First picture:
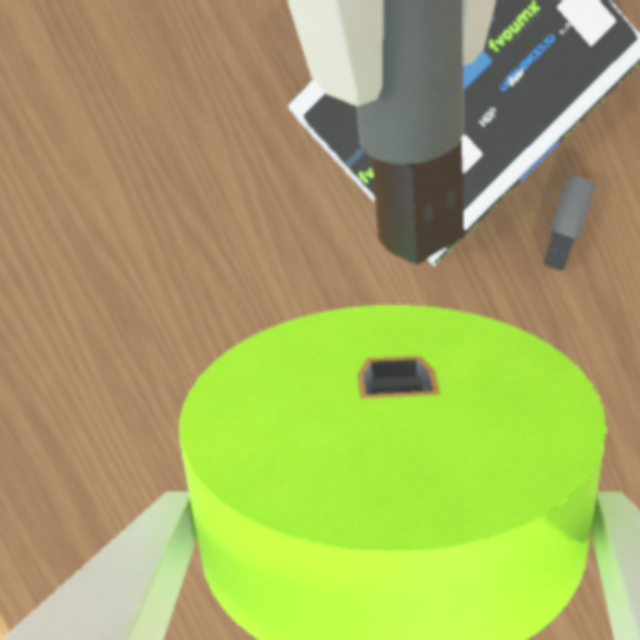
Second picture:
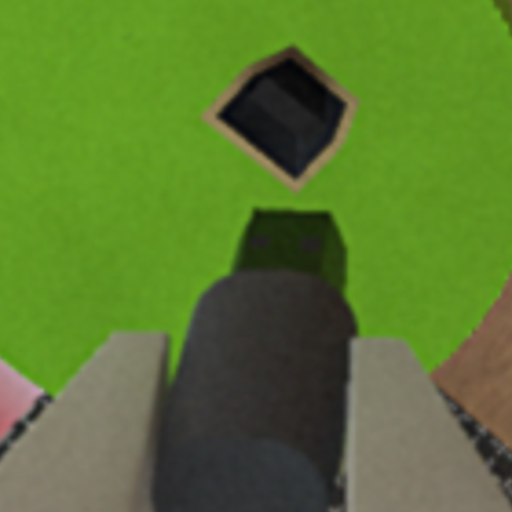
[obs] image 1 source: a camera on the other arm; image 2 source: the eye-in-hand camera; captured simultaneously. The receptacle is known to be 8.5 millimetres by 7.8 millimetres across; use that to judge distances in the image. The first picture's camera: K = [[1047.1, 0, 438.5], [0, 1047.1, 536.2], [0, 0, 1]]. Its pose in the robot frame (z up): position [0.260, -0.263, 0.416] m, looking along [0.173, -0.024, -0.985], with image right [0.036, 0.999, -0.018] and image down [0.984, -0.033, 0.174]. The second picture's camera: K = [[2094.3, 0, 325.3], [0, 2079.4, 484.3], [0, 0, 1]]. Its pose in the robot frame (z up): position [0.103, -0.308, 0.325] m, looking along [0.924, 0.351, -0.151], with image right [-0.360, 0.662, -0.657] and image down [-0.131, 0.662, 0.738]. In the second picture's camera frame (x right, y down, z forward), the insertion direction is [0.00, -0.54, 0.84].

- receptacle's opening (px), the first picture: (396, 376)
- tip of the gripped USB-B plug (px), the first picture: (417, 242)
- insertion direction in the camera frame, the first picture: [-0.02, 0.75, 0.66]
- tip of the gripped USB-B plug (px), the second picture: (292, 253)
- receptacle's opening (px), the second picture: (287, 114)
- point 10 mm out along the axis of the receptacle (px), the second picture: (285, 165)
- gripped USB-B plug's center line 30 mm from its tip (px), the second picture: (245, 472)
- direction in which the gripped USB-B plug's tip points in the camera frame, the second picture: [0.08, -0.54, 0.84]
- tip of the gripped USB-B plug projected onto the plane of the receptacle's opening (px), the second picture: (295, 148)
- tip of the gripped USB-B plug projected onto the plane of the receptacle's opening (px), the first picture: (416, 383)

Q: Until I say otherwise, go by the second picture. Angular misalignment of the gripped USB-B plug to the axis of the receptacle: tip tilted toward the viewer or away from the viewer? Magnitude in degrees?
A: toward, 0.4°

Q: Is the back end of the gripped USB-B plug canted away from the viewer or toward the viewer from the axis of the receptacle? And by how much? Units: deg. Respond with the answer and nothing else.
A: away, 0.4°

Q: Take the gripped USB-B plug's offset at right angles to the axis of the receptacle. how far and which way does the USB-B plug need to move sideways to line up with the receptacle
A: 0.7 mm left

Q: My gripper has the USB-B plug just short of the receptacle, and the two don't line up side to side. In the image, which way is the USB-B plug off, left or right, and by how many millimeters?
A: Right, 0.7 mm

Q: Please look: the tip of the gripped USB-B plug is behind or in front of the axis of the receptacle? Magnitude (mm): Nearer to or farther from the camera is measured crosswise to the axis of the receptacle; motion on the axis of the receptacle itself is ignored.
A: behind, 2.9 mm

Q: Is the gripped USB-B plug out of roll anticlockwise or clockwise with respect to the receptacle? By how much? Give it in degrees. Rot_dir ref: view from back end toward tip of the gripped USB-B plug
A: anticlockwise, 40.6°

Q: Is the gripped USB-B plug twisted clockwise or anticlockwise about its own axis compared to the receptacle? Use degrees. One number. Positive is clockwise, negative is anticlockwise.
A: -40.6

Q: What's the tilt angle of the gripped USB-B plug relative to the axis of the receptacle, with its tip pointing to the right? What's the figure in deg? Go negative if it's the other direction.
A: 4.8

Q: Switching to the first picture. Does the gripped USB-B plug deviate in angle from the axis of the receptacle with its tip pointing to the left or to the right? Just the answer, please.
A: right

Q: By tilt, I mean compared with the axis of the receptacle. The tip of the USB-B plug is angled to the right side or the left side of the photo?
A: It is angled to the right side.
